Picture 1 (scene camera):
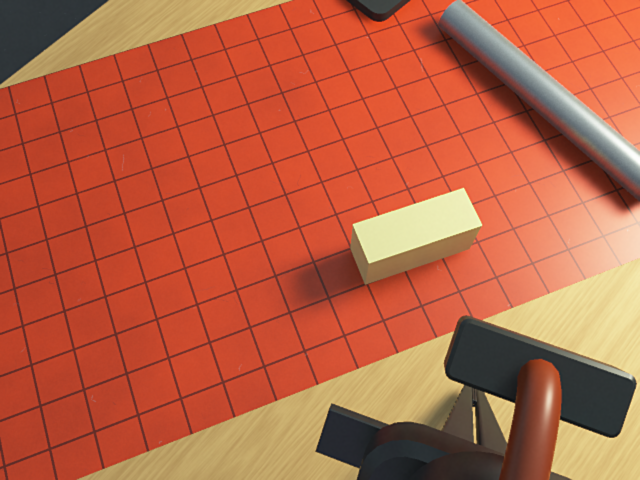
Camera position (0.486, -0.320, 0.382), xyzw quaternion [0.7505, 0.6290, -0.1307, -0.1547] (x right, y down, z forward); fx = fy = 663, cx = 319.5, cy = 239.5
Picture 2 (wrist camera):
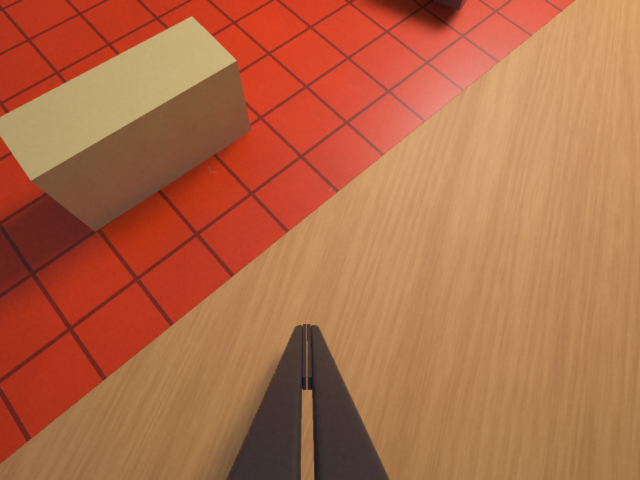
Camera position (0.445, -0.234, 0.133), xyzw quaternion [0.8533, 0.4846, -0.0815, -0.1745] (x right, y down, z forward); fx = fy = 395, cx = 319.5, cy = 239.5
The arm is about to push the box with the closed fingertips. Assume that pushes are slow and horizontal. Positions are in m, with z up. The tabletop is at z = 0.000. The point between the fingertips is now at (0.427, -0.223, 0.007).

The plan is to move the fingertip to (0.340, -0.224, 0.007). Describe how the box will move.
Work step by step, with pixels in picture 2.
The push goes from (306, 329) to (188, 132).
In picture 2, it goes mostly up.
The center of mass is at (142, 126). Projected to the push's height, it's at (153, 145).
The push's line passes right of the center of mass.
Pushing up, right of the center of mass, turns it counterclockwise.
Answer: It slides, and turns counterclockwise by about 15° (seen from above).

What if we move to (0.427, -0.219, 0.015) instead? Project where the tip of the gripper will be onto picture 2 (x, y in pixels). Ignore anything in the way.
(320, 317)
